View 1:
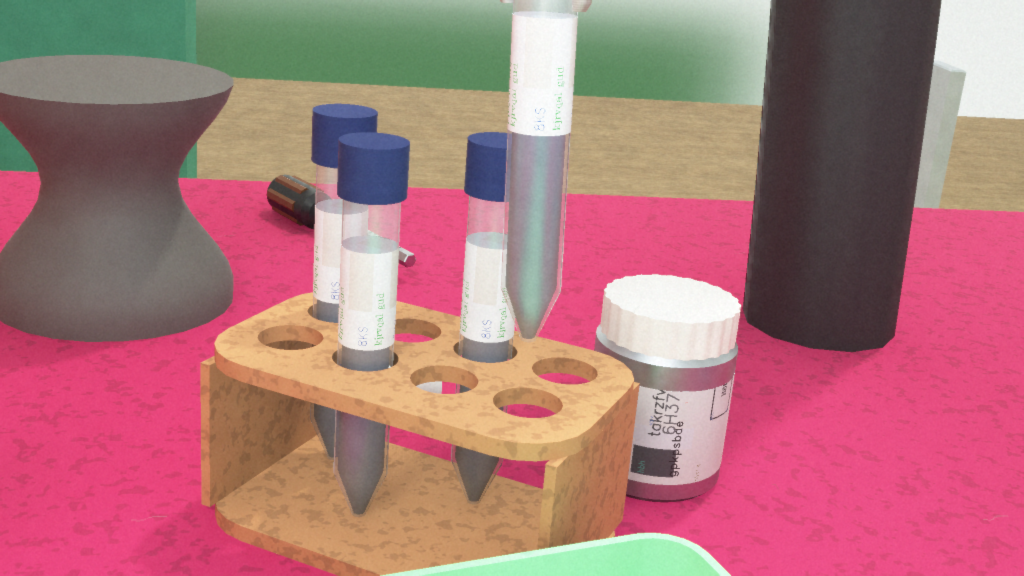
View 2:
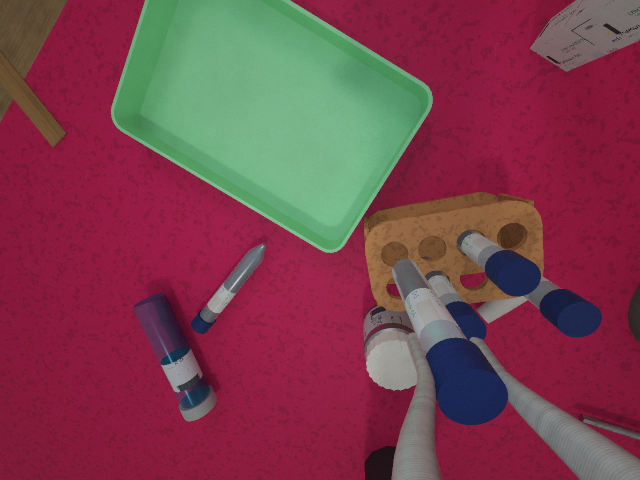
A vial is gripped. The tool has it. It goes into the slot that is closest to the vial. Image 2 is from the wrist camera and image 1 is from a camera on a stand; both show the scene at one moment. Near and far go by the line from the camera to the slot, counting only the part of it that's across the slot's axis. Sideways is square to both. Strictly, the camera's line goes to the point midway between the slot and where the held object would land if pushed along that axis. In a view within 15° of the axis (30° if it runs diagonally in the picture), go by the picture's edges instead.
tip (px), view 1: [528, 339]
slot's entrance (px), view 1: [527, 402]
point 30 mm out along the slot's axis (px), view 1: [537, 294]
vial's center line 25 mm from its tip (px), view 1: [533, 246]
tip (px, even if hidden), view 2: [400, 263]
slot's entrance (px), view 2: [394, 254]
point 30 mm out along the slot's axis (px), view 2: [400, 269]
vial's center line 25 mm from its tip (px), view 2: [409, 278]
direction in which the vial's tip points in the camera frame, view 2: [0.08, -0.26, 0.96]
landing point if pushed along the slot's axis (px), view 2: [397, 255]
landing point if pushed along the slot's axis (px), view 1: [522, 399]
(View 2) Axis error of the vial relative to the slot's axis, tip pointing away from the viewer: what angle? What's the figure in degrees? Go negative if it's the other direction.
-1
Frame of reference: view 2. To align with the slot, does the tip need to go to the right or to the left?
left
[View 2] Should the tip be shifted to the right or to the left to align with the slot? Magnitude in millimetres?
1.7 mm left
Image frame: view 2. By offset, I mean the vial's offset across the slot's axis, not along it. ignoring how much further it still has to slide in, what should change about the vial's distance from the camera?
make it closer
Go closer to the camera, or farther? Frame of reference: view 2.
Closer.
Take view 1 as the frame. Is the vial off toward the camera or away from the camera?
away from the camera
